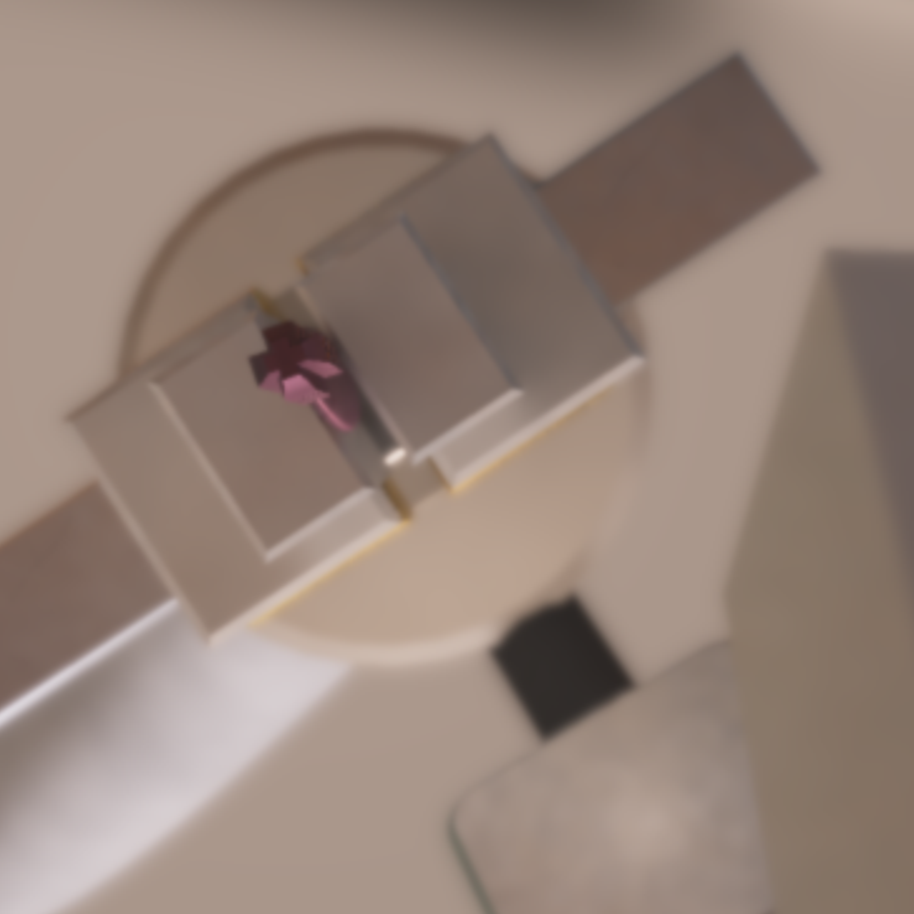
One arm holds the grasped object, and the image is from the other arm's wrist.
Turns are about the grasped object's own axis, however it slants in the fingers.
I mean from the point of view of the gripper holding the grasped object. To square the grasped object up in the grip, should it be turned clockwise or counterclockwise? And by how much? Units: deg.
Clockwise, 14°
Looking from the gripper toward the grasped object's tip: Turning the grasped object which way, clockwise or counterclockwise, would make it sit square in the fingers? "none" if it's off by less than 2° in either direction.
Clockwise
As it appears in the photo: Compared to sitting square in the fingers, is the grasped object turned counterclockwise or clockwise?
Clockwise
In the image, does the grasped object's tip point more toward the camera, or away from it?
Toward
